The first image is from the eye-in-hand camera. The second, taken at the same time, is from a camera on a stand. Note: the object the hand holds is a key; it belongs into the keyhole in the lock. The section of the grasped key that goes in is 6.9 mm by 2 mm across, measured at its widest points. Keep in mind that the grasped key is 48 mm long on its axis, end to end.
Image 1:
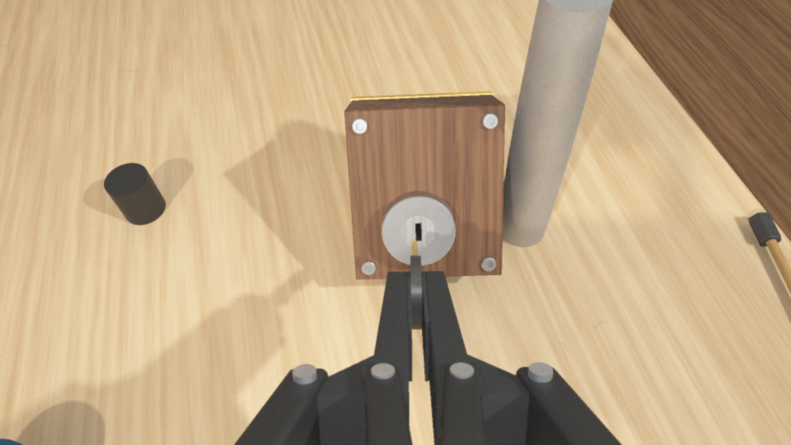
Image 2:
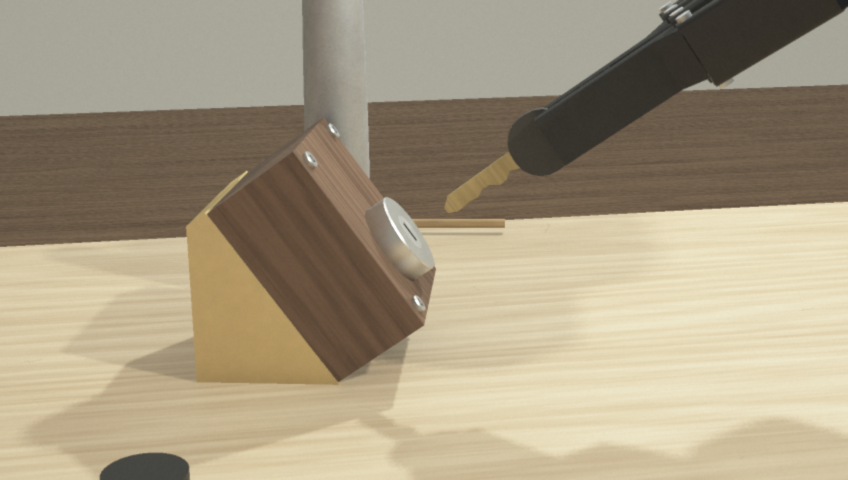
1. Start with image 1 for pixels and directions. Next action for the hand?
Shift the key 2 mm to the right. Then slide it straight in.
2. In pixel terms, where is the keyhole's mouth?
x=418, y=232
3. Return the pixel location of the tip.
x=414, y=247
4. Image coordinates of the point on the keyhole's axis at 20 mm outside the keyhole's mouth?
x=420, y=251
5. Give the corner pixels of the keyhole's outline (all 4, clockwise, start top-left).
x=415, y=223, x=421, y=222, x=422, y=241, x=415, y=241
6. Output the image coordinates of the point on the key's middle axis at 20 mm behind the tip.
x=415, y=269
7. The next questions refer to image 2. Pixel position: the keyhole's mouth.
x=409, y=232
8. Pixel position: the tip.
x=446, y=209
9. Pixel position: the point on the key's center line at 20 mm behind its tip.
x=496, y=174
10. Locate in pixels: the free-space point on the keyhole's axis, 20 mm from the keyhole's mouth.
x=459, y=197
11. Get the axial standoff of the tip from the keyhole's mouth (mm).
15
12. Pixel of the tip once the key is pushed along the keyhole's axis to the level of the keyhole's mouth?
x=410, y=234
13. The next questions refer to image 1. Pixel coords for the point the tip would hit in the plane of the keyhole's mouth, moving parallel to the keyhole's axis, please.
x=413, y=233
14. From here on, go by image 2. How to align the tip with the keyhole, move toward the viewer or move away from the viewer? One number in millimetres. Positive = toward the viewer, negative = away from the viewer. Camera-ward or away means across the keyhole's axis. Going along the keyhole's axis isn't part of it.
-2
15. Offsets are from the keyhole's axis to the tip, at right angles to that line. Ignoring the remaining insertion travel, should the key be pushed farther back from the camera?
Yes.
